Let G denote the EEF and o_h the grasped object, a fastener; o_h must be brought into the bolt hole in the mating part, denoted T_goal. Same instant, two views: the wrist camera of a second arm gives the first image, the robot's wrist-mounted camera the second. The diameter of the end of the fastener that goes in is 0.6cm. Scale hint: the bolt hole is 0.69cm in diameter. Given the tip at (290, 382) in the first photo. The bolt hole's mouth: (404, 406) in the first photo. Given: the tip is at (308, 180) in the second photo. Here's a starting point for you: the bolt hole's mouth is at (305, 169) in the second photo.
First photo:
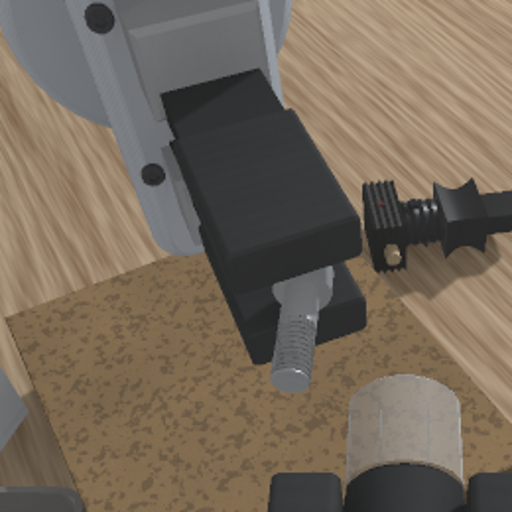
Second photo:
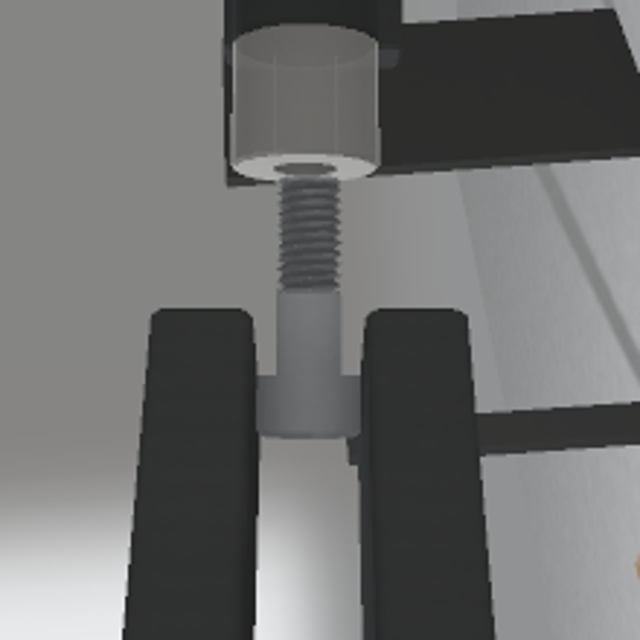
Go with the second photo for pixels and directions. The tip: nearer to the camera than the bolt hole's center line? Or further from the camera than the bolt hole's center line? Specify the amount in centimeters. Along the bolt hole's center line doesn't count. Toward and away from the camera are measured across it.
Nearer, 1.7 cm

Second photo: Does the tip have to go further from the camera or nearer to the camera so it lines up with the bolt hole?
Further

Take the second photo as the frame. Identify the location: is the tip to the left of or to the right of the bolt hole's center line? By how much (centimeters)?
0.0 cm

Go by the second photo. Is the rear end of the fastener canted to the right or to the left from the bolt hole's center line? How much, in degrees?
Right, 0.1 deg

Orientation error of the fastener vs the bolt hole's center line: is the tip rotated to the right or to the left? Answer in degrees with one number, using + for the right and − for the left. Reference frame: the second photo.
-0.1

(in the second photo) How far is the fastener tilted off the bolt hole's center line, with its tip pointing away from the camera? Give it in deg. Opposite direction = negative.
-1.4
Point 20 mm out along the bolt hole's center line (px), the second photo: (304, 359)
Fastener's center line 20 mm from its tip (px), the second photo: (308, 403)
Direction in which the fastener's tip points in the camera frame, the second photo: [0.00, -0.99, 0.12]
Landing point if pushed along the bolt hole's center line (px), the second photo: (308, 132)
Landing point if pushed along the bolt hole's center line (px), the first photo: (287, 407)
